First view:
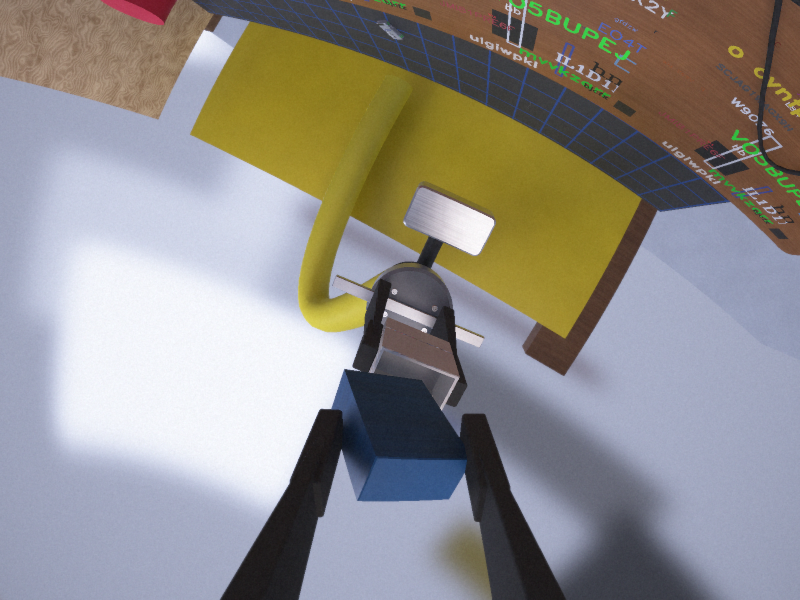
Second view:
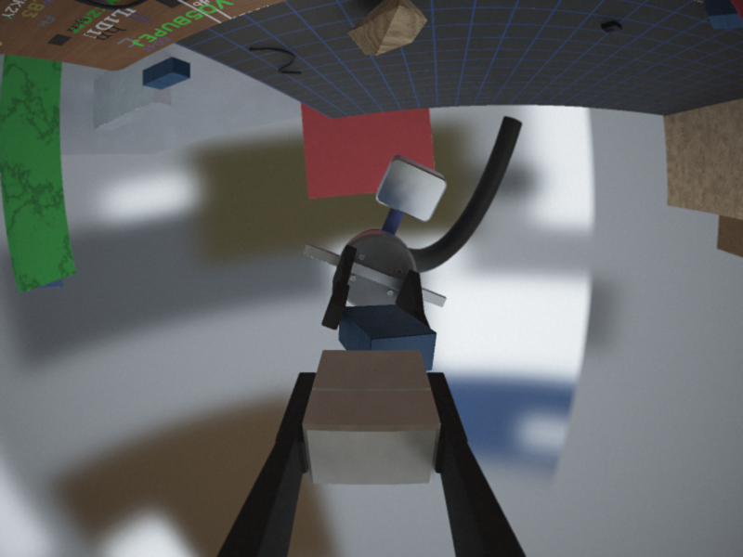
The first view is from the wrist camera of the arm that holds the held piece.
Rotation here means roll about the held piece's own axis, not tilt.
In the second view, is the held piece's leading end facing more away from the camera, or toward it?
Toward
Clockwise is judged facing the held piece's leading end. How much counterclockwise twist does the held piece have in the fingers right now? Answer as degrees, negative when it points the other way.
19
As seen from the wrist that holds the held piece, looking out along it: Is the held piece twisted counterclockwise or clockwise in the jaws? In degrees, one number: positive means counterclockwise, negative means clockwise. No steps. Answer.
-19
